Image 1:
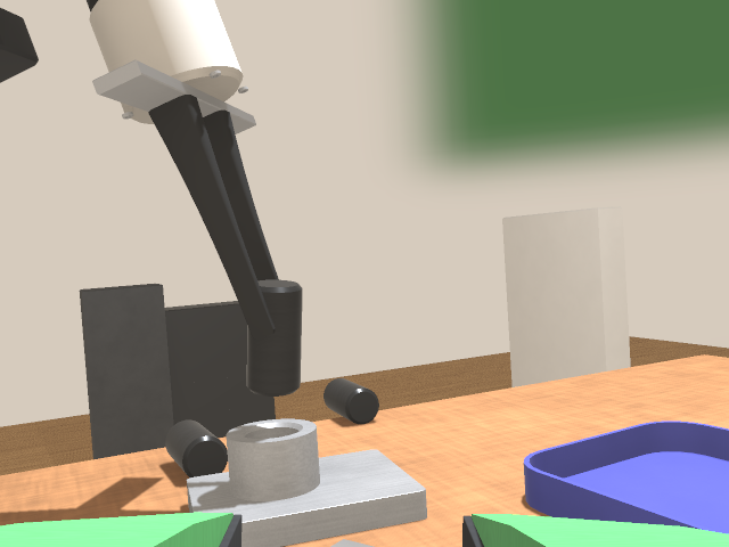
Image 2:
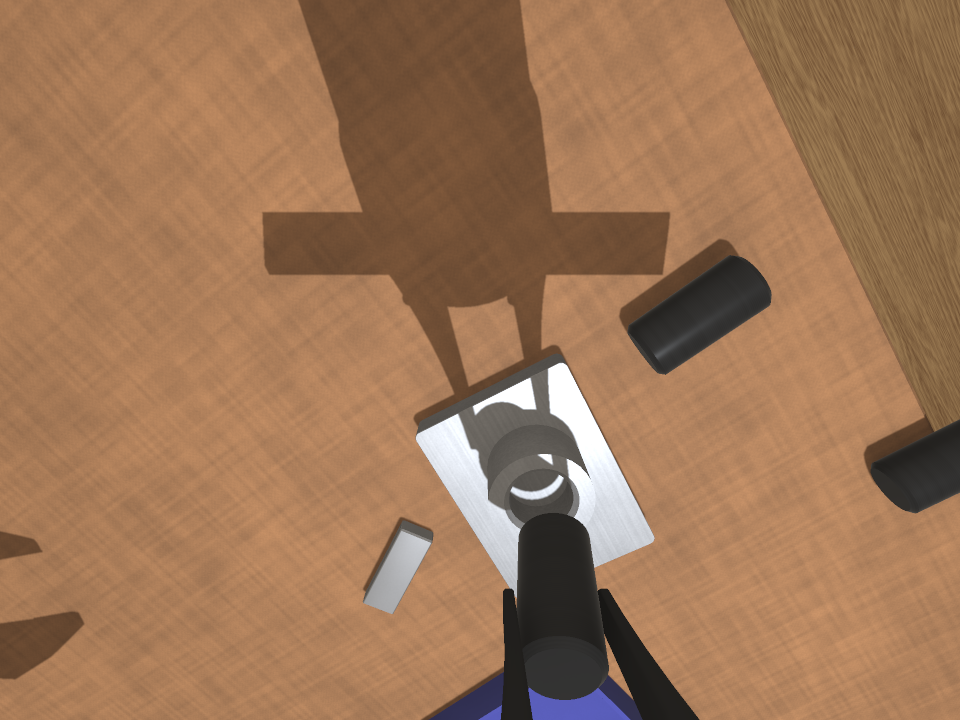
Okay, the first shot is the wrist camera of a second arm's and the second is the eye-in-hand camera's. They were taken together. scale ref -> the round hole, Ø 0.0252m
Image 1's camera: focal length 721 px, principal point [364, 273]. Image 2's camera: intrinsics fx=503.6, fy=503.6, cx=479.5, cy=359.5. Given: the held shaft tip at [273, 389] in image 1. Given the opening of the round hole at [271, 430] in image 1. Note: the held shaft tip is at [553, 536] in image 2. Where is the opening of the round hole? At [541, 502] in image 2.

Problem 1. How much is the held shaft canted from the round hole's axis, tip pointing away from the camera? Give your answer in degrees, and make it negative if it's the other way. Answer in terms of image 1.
7.1
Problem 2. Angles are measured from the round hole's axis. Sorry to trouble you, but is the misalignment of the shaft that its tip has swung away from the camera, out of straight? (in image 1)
Yes
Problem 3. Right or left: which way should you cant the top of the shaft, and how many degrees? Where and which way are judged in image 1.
Left, 4.9 degrees
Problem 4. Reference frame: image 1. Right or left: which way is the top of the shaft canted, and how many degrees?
Right, 4.9 degrees
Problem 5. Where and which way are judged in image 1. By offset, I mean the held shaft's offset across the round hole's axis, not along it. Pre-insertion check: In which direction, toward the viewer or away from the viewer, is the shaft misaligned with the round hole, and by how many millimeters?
Away from the viewer, 1 mm
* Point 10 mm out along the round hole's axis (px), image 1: [270, 408]
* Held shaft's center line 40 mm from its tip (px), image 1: [275, 304]
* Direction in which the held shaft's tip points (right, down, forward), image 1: [-0.04, 0.99, 0.15]
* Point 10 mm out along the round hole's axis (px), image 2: [545, 517]
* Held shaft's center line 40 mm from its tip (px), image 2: [559, 640]
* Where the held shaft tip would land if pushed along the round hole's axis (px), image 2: [546, 506]
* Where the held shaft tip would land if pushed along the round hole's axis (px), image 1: [276, 428]
